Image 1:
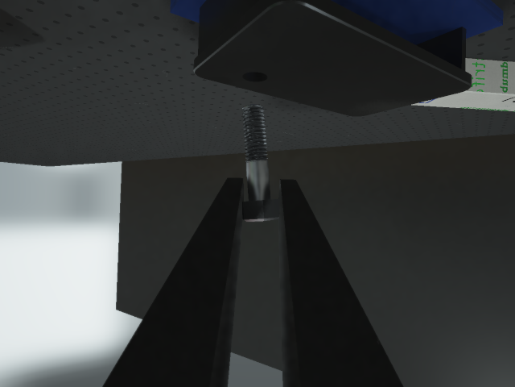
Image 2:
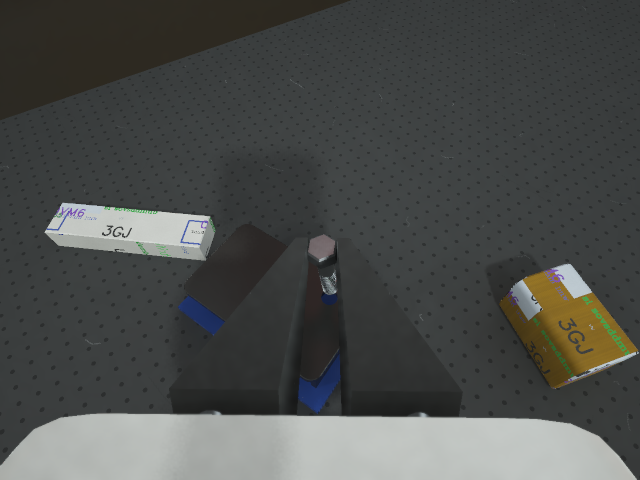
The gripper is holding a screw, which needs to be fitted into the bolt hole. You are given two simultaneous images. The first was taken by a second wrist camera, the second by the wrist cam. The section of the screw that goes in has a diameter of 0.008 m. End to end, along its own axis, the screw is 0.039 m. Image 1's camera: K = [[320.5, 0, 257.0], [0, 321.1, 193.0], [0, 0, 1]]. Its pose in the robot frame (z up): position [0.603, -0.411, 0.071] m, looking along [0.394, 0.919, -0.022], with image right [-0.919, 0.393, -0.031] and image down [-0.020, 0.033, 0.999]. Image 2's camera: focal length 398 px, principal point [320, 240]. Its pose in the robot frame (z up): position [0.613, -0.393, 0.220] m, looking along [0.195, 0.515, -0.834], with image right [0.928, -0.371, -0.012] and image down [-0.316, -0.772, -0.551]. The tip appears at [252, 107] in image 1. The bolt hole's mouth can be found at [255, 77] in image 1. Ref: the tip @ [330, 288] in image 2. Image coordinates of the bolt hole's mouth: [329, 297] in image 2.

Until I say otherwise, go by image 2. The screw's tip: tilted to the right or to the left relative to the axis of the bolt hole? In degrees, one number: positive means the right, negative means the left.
6
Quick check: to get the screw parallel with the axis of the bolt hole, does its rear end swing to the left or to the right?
Right
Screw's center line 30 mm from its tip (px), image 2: [324, 257]
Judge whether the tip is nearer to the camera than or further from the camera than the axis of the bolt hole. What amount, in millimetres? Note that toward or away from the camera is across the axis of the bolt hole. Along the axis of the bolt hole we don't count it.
0 mm
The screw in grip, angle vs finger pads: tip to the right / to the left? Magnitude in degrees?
Right, 6 degrees
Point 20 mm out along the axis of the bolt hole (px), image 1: [253, 134]
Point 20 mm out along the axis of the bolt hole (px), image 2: [329, 279]
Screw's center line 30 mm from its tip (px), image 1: [259, 193]
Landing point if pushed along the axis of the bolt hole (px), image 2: [330, 297]
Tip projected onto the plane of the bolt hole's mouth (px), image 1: [253, 77]
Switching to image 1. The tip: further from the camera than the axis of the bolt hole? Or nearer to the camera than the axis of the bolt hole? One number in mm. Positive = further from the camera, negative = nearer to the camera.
0
